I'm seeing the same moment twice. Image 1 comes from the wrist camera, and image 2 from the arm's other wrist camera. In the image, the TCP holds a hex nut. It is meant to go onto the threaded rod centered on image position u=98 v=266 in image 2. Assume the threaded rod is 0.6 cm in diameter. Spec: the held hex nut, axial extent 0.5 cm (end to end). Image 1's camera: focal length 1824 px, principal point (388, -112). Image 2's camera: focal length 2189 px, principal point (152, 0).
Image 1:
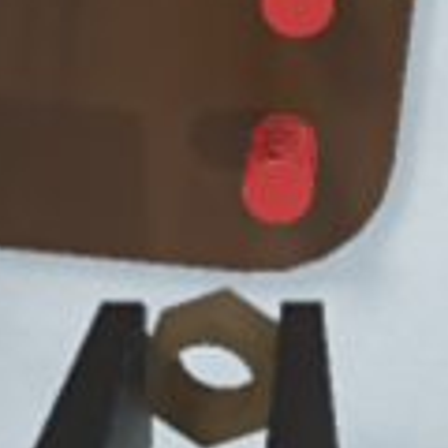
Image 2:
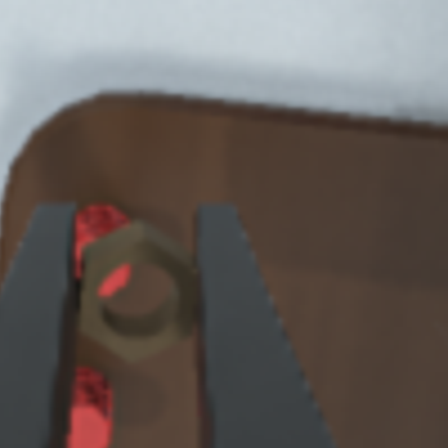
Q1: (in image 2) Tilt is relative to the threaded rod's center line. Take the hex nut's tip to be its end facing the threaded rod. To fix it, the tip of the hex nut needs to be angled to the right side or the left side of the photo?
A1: It needs to be angled to the right side.
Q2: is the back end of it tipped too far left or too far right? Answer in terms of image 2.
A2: right
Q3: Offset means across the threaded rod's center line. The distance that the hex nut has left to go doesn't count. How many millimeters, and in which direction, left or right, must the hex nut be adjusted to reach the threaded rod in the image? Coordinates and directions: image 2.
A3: 3 mm, left
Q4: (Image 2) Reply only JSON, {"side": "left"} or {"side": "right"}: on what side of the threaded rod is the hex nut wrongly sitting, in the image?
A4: {"side": "right"}
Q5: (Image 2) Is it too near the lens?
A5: Yes
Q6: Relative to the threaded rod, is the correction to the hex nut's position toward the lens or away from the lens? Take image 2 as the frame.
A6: Away from the lens
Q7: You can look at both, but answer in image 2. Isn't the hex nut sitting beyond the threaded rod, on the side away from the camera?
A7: No
